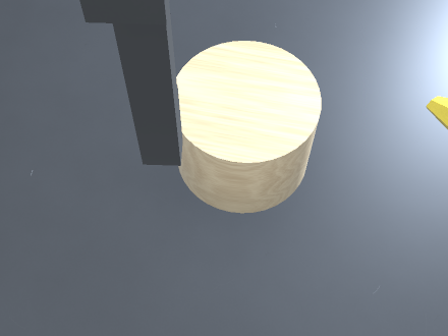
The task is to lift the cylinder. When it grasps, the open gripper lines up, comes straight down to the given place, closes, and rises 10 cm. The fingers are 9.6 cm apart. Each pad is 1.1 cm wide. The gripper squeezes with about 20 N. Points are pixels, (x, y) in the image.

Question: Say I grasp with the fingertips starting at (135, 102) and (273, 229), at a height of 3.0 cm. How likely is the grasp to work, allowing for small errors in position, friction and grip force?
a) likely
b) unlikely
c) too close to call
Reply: b
